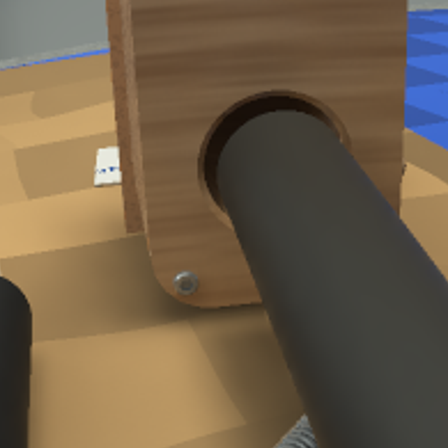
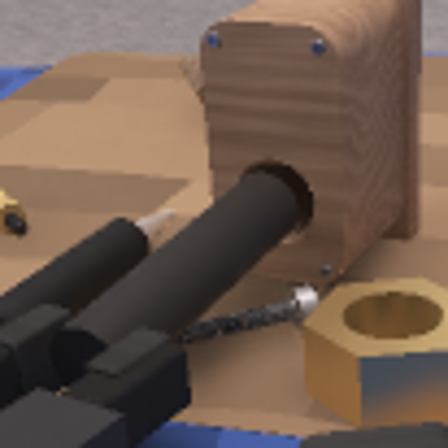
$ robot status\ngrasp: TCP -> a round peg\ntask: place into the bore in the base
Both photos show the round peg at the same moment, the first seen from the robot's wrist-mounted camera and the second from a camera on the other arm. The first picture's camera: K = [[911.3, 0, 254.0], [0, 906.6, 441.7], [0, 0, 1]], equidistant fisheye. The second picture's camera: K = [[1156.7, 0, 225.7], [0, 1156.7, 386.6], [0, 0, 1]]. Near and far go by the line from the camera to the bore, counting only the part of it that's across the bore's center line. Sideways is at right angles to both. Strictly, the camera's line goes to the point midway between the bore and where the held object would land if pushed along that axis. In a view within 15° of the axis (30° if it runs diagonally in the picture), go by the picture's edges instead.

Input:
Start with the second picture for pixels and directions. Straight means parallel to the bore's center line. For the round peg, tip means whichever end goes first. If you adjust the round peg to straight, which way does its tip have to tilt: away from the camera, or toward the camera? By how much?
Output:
Away from the camera, 2 degrees

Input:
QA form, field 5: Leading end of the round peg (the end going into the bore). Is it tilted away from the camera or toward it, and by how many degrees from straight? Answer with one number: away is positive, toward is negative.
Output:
-2°

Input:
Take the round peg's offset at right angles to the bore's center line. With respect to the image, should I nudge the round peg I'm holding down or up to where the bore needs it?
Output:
down

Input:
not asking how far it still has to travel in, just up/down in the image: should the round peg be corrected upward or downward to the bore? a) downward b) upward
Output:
a

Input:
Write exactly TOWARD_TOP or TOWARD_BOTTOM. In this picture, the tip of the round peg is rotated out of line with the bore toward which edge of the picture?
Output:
TOWARD_TOP
